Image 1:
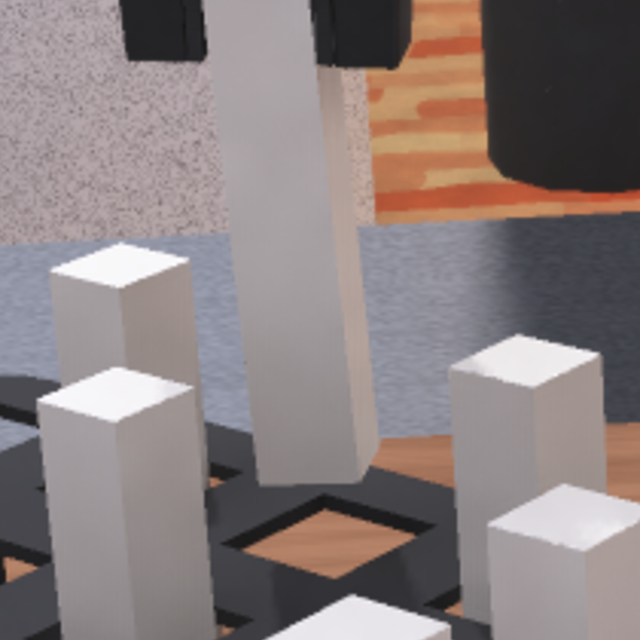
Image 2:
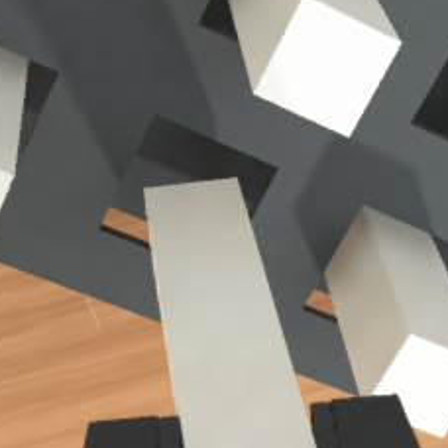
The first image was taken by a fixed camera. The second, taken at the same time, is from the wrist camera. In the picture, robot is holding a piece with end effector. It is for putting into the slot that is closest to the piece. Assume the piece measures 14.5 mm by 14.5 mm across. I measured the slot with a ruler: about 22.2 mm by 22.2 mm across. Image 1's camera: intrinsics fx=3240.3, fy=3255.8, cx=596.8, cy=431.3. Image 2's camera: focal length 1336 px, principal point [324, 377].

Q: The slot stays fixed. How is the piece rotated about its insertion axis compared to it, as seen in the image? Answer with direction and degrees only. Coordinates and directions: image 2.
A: counterclockwise 30.6 degrees

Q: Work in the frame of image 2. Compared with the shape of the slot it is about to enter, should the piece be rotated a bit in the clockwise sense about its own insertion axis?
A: Yes

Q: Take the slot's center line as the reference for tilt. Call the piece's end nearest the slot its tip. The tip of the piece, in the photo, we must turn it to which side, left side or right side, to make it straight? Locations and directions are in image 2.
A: right

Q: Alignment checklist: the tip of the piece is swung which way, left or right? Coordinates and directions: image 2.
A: left

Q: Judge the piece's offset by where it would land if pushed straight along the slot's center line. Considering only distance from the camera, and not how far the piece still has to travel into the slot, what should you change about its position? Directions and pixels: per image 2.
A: Move it farther from the camera

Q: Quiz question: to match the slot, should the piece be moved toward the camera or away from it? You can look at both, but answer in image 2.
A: Away from it

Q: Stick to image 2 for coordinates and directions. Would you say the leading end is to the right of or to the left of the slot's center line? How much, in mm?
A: 0.4 mm right

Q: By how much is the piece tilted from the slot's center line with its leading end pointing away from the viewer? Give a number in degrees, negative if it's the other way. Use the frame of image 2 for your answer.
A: -1.3
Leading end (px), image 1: [320, 466]
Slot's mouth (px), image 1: [329, 534]
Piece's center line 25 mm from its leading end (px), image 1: [301, 298]
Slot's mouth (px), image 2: [188, 198]
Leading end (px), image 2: [194, 224]
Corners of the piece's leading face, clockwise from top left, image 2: [143, 187], [237, 177], [243, 258], [153, 269]
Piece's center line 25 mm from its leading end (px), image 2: [212, 305]
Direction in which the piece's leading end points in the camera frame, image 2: [-0.18, -0.56, 0.81]
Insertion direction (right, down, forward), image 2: [-0.14, -0.54, 0.83]
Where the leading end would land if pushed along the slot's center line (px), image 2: [190, 194]
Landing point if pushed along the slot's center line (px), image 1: [325, 536]

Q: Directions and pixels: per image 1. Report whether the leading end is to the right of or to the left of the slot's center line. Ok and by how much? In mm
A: 0.6 mm left

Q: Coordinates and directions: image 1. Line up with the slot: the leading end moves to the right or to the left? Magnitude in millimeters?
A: 0.6 mm right
